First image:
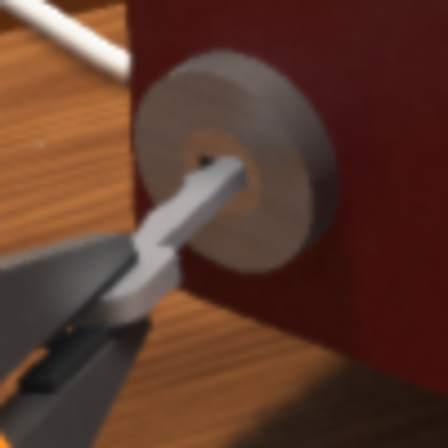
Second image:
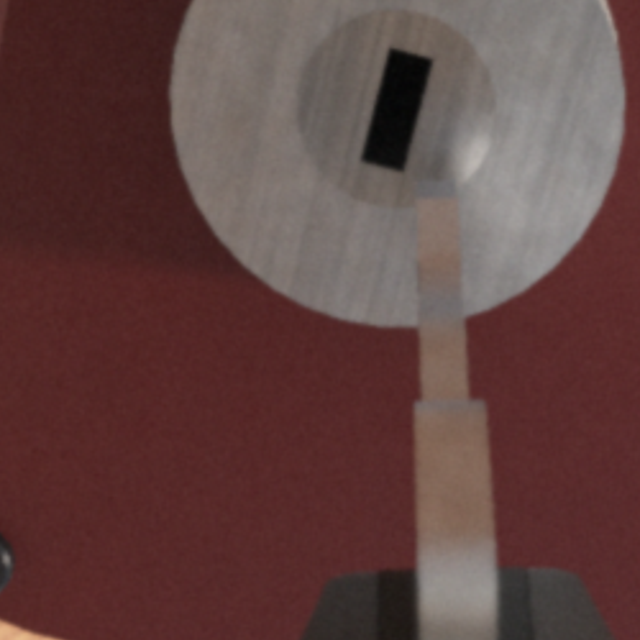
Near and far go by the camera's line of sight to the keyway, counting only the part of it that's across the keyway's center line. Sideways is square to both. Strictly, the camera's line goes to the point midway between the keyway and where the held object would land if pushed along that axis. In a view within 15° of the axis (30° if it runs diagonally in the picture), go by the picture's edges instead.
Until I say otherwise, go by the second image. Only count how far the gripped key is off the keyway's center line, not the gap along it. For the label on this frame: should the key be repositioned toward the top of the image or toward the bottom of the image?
Top
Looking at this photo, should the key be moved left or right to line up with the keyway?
It should be moved left.
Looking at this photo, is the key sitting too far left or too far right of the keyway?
It's sitting too far right.
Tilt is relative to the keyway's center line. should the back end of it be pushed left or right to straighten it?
left
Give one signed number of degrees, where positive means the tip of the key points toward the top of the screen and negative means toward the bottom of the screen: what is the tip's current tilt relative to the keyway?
14.7
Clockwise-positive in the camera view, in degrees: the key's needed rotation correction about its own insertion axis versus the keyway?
15.5°
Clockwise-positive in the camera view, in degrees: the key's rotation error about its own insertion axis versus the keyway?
-15.5°
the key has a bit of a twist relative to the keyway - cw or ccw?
ccw
